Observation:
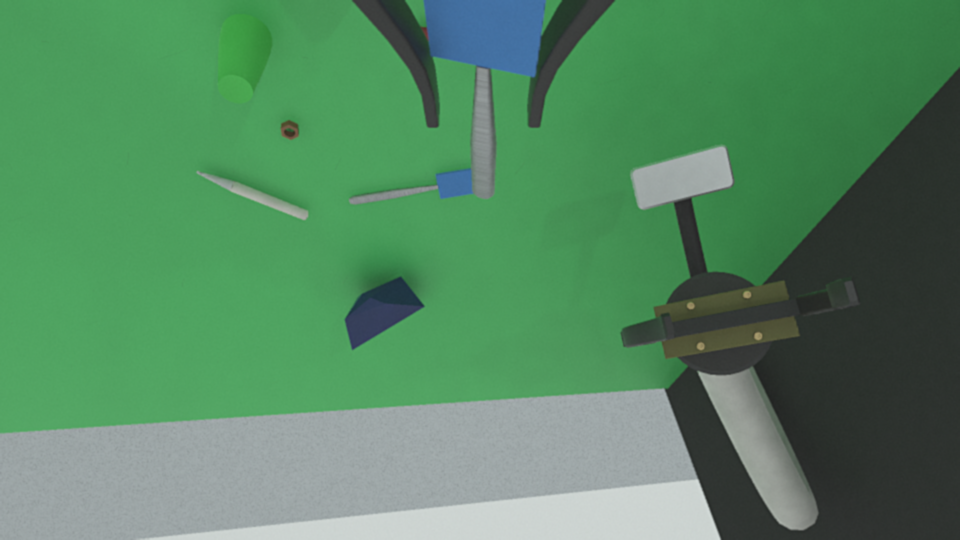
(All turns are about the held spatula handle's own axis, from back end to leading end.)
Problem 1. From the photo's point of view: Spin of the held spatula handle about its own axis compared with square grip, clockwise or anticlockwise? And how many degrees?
clockwise, 14 deg

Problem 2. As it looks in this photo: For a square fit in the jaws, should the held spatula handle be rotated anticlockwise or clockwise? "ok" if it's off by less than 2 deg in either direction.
anticlockwise

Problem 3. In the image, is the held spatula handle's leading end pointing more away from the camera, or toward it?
away
